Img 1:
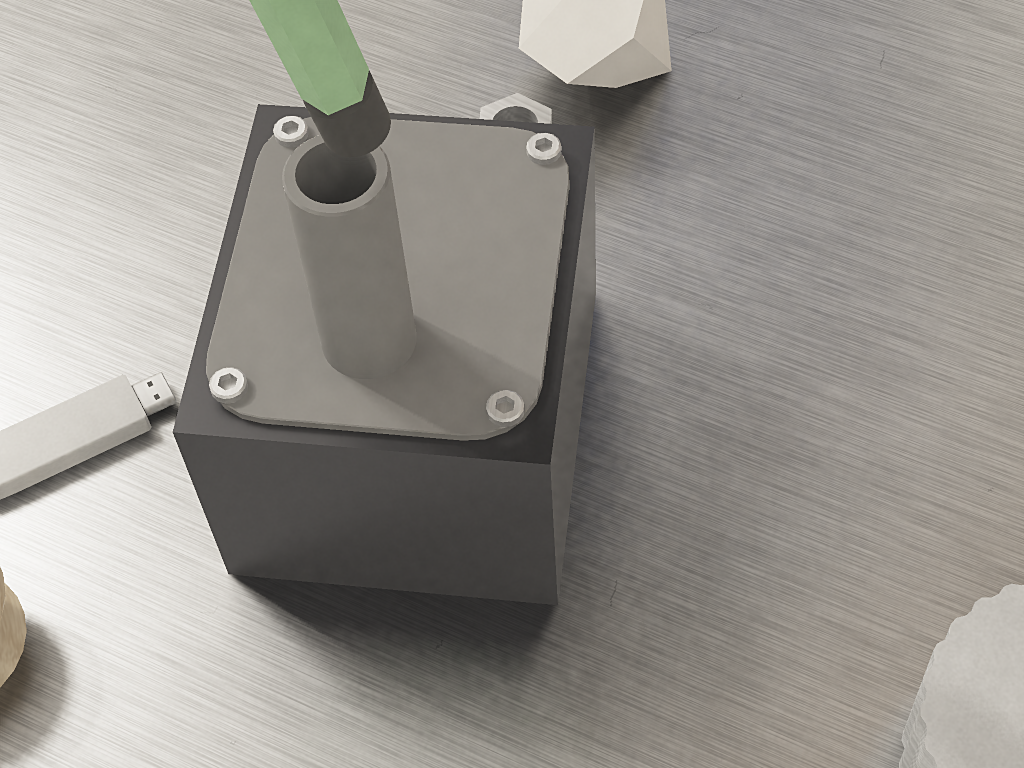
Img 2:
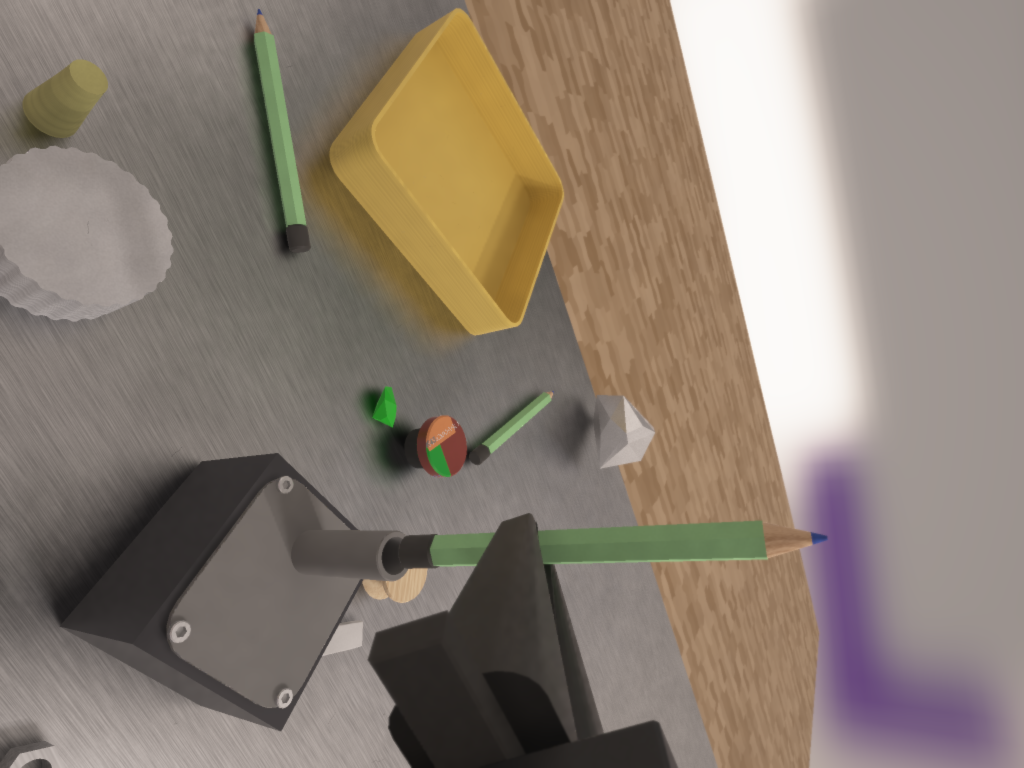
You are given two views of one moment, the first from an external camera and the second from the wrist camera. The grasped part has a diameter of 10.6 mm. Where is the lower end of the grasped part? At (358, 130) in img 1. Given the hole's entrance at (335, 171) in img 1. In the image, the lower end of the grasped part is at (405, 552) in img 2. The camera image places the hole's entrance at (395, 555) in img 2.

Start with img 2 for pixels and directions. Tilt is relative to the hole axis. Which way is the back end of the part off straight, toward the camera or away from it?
Away from the camera, by 11°.
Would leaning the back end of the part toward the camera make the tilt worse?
No
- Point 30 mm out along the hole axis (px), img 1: (308, 35)
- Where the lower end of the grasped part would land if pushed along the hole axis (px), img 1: (364, 168)
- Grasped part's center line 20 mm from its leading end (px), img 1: (320, 53)
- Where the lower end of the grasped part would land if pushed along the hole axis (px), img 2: (386, 551)
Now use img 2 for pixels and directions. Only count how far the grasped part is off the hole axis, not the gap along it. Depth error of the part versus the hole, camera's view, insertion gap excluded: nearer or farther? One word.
nearer
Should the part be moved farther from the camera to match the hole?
Yes
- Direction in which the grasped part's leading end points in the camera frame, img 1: [0.19, 0.41, 0.89]
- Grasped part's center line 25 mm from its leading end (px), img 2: (473, 549)
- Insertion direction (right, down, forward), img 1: [0.04, 0.53, 0.84]
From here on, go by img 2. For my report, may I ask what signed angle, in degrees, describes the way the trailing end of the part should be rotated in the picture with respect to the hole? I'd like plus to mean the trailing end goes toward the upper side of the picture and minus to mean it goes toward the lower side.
-3°
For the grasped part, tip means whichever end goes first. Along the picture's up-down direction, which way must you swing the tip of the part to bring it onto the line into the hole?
Upward
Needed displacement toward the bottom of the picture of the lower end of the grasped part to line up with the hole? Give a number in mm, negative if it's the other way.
1.3
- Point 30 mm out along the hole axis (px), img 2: (463, 558)
